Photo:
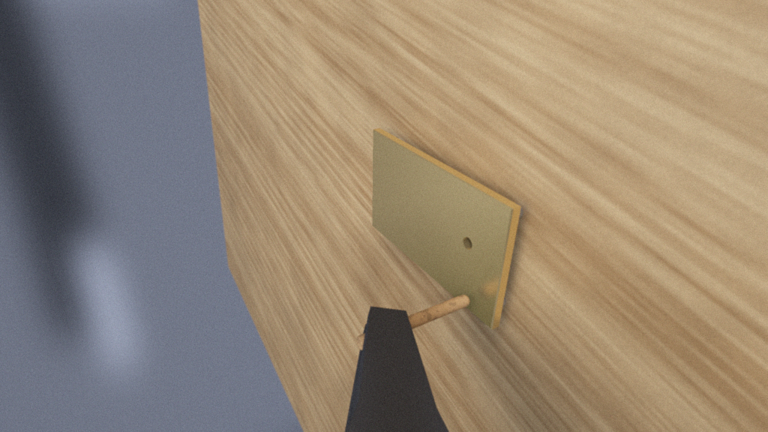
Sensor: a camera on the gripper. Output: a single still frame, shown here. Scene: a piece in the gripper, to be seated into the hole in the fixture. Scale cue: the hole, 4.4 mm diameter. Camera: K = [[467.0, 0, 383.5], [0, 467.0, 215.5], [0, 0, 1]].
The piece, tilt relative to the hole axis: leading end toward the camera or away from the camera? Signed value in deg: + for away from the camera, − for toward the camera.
1
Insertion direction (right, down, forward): [0.85, -0.24, 0.47]
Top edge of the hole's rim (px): (464, 237)
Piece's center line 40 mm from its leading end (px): (365, 340)
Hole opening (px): (467, 243)
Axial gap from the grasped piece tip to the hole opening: 2.8 mm
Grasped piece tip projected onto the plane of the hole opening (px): (474, 296)

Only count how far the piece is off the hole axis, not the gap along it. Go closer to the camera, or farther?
Closer.
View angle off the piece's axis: 55 deg
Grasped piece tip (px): (468, 299)
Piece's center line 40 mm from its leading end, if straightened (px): (364, 343)

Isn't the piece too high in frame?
No

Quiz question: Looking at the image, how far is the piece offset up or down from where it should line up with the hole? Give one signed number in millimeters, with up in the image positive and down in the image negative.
-17.2 mm

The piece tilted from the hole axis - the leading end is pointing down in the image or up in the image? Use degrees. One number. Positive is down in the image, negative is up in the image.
1
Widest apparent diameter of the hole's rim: 13 px
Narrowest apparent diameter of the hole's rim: 8 px
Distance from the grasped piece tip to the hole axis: 19.0 mm
